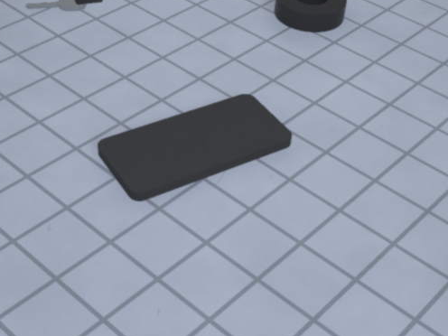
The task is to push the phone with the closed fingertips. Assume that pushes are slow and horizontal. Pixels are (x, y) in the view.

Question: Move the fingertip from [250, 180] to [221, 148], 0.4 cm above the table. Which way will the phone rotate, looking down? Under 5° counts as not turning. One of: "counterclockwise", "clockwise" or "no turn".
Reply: counterclockwise
